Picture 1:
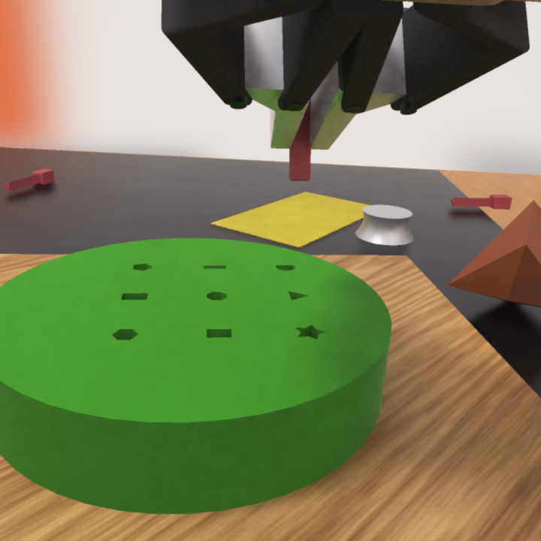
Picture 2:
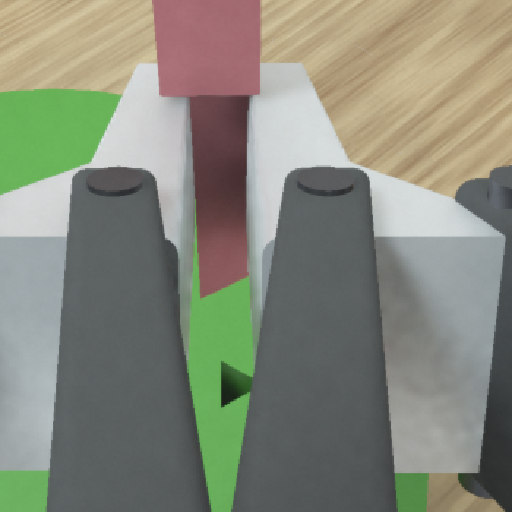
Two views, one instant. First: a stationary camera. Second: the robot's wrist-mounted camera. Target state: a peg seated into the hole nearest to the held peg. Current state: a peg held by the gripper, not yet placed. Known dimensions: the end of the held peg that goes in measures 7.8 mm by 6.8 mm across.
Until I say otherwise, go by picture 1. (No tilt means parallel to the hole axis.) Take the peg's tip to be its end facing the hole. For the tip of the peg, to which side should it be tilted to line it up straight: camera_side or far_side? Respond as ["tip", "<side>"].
["tip", "far_side"]
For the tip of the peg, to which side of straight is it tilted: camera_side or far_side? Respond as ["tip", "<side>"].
["tip", "camera_side"]
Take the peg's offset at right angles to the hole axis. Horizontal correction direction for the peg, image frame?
right
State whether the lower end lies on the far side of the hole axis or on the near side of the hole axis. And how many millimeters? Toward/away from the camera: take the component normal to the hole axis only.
Near side, 3 mm
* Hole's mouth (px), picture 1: (296, 295)
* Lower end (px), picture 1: (297, 180)
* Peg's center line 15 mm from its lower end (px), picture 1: (298, 135)
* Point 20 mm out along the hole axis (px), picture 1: (299, 245)
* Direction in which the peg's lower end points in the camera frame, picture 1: [-0.01, 0.98, 0.20]
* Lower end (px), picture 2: (217, 277)
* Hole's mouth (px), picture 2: (235, 383)
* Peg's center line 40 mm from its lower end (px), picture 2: (209, 41)
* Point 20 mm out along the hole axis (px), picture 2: (236, 334)
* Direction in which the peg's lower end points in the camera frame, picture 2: [0.03, 0.76, 0.65]
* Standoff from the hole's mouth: 44 mm
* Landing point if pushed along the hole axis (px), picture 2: (218, 401)
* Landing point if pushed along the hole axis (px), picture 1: (289, 299)
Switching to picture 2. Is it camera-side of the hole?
Yes.
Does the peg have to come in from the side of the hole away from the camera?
No
